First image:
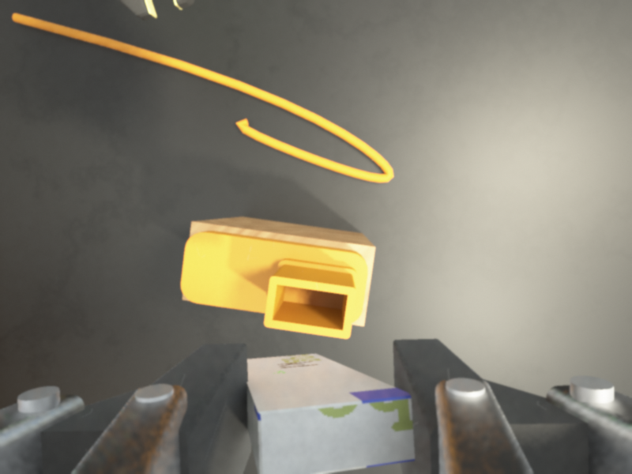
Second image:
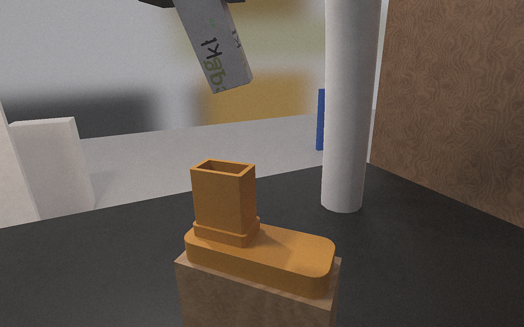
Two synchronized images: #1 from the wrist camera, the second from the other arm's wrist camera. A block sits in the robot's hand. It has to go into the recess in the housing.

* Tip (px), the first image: [278, 372]
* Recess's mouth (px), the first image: [309, 307]
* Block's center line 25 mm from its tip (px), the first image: [291, 385]
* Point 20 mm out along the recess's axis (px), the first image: [306, 320]
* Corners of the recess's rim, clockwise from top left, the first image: [276, 284], [348, 294], [343, 330], [272, 320]
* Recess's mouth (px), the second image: [222, 166]
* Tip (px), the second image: [233, 86]
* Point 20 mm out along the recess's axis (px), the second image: [220, 134]
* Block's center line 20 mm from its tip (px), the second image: [219, 50]
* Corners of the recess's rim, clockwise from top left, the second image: [195, 167], [209, 159], [249, 165], [238, 174]
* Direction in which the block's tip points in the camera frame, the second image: [0.33, 0.82, 0.46]
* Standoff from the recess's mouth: 4.61 cm
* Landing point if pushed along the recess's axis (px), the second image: [237, 162]
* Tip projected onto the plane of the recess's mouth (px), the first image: [294, 329]
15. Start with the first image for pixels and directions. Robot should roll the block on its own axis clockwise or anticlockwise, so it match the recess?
clockwise
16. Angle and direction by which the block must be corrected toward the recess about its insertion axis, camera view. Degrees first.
10° clockwise
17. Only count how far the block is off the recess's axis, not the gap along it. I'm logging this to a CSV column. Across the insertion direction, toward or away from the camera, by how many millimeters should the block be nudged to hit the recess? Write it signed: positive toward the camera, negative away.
10.3
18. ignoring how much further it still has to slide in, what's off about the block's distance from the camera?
it's too far
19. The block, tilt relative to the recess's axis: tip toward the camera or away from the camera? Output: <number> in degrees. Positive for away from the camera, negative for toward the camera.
18
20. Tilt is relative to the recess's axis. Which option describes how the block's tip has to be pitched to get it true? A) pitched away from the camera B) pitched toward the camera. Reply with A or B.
B
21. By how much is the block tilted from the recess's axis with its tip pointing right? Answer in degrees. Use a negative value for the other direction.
-10
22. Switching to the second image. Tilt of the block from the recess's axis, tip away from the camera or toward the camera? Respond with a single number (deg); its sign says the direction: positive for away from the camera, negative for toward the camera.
7
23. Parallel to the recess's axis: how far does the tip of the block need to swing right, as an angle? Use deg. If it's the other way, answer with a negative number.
-19
